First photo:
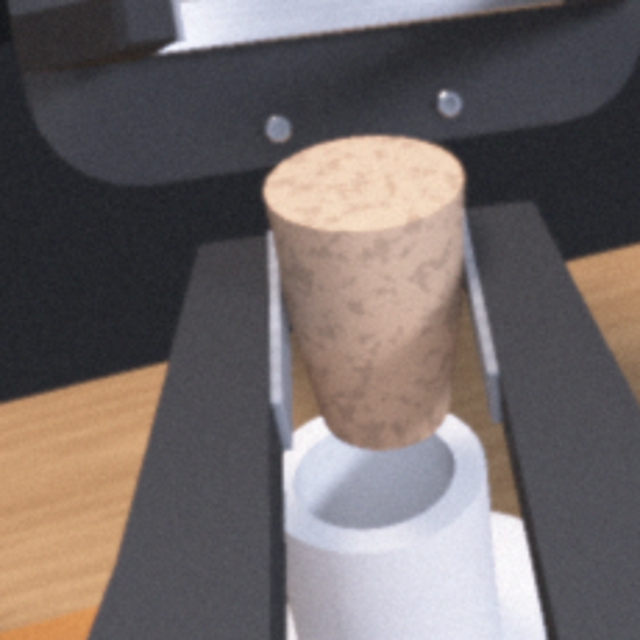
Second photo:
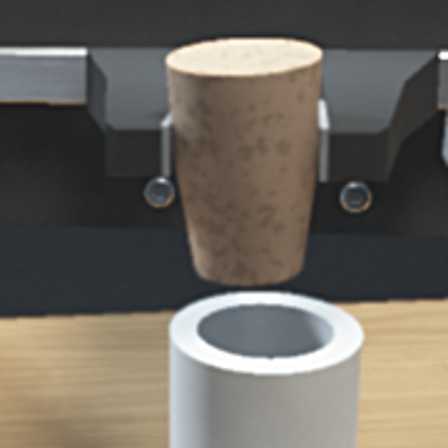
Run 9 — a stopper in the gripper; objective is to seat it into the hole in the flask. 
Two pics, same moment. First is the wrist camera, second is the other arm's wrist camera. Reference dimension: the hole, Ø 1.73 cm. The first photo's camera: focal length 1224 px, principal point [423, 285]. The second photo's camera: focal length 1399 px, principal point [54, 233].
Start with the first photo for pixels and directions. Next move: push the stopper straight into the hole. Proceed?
Not yet. Swing the stopper's tail end 2.4 deg left, pivoting on its bottom. Move the stopper 2 mm left. Then guide it straight in.
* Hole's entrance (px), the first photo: [374, 471]
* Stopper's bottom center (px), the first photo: [385, 408]
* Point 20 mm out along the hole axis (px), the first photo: [349, 317]
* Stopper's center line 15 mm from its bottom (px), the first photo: [374, 286]
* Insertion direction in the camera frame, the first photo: [0.10, 0.83, 0.54]
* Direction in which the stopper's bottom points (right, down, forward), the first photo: [0.06, 0.84, 0.54]
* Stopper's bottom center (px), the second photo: [248, 265]
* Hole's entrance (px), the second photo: [265, 330]
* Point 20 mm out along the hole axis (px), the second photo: [268, 178]
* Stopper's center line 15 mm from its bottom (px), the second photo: [245, 149]
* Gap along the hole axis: 8 mm
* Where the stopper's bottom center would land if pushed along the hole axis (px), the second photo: [247, 328]
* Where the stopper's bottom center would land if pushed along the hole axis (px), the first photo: [395, 471]
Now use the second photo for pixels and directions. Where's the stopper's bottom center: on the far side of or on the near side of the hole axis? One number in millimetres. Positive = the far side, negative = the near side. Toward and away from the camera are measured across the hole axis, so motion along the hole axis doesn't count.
0
